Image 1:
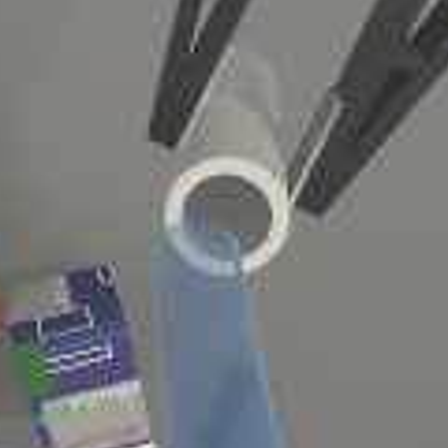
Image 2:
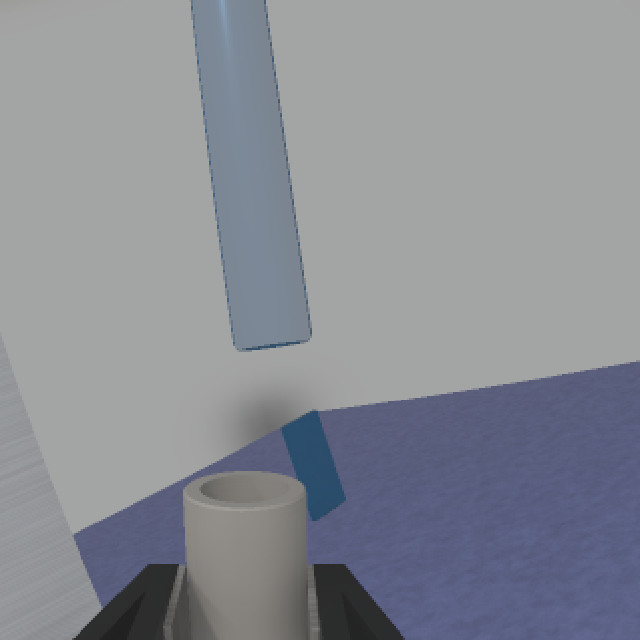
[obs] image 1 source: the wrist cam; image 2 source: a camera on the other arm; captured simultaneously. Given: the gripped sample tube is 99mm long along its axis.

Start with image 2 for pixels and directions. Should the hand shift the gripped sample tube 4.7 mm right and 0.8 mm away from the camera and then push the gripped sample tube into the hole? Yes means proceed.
No. That move goes the wrong way. Tilt the gripped sample tube's back end 7 degrees right and 4 degrees towards the camera, pivoting on its tip. Move the gripped sample tube 4.7 mm left and 0.8 mm away from the camera. Then guide it straight in.
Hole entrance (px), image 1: [226, 218]
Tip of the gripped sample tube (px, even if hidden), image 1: [196, 254]
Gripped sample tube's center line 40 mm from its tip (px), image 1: [221, 425]
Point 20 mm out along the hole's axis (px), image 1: [225, 267]
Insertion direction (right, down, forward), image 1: [-0.14, -0.24, 0.96]
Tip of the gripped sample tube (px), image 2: [273, 345]
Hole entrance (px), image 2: [244, 487]
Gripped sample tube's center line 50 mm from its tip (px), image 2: [231, 26]
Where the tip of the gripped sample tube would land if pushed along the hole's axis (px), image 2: [275, 489]
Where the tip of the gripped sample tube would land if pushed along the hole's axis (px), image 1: [200, 201]

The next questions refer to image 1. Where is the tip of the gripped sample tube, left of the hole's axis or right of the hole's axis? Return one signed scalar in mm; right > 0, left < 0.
-4.1

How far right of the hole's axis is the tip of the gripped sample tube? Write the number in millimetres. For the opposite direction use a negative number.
-4.1
